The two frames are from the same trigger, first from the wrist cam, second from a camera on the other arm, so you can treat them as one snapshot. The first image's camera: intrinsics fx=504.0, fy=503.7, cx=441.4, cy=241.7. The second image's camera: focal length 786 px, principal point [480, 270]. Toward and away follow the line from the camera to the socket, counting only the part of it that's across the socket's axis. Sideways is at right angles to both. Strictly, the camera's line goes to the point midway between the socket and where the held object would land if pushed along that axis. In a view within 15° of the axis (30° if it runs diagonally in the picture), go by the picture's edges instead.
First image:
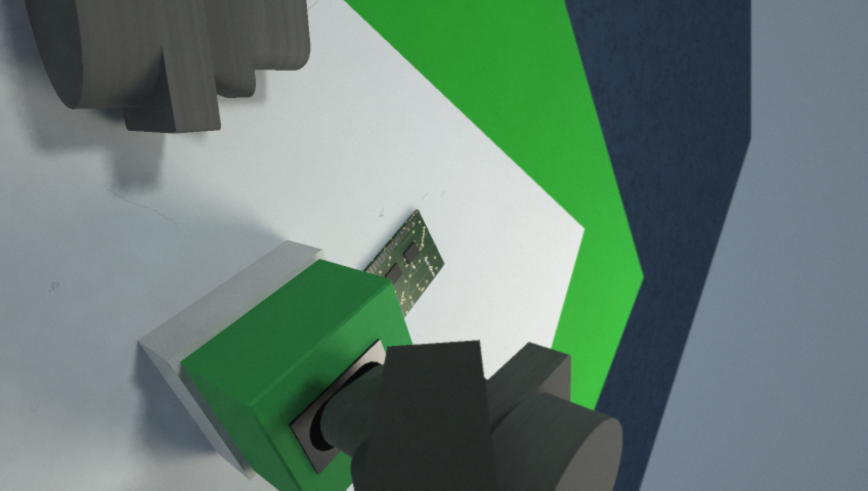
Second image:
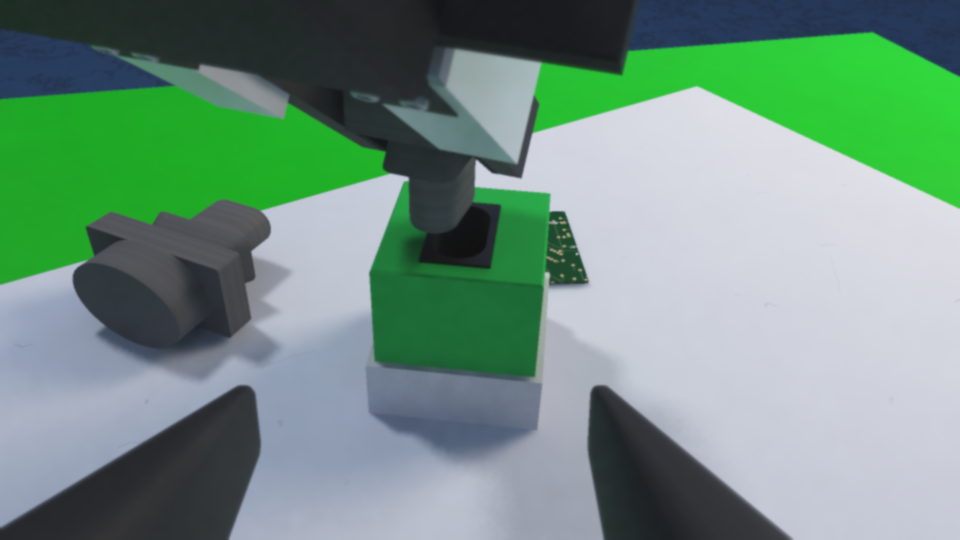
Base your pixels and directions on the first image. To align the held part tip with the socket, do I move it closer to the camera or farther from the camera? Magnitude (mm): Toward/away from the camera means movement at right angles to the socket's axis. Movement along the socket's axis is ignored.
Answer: 5.5 mm farther
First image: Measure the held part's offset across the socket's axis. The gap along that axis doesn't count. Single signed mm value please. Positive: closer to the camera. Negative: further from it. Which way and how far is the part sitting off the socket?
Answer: 5.5
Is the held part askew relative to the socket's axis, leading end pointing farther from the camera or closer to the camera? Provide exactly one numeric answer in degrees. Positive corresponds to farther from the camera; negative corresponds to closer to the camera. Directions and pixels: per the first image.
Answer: 0
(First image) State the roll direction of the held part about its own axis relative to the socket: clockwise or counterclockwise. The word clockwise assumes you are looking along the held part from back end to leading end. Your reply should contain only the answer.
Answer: Clockwise
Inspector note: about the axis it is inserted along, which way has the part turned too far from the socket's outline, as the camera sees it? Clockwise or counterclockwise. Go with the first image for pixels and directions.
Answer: clockwise
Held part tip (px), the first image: [359, 400]
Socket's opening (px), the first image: [350, 404]
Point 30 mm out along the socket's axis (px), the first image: [432, 448]
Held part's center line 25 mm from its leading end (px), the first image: [431, 438]
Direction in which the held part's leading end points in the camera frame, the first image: [-0.78, -0.16, 0.61]
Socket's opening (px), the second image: [462, 230]
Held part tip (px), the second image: [442, 209]
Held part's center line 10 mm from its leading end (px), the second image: [442, 180]
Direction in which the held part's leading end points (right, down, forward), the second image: [-0.03, 0.81, 0.59]
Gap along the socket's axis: 7.0 mm
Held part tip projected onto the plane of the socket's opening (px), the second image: [442, 229]
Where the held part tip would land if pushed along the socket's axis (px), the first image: [342, 391]
